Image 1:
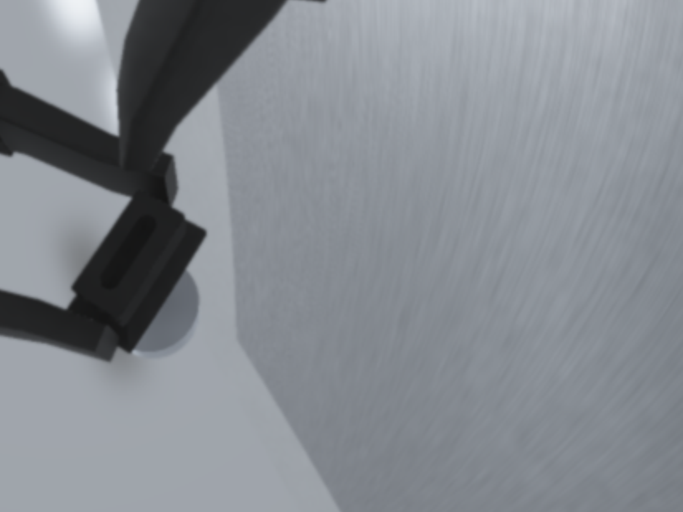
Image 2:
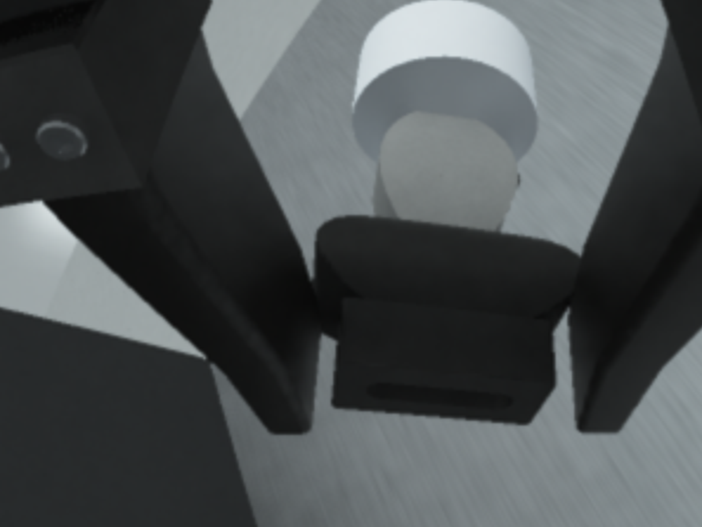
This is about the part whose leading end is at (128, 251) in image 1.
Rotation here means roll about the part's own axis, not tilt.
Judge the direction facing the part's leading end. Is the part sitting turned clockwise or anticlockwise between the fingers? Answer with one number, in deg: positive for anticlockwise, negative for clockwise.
-12

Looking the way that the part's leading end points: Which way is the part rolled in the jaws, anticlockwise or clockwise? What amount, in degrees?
12° anticlockwise
